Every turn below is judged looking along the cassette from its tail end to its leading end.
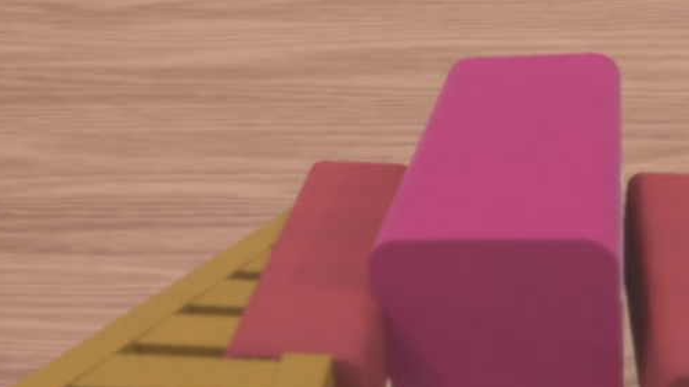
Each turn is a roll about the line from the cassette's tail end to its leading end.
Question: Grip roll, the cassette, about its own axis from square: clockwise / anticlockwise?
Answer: anticlockwise
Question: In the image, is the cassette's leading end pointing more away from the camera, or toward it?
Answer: away
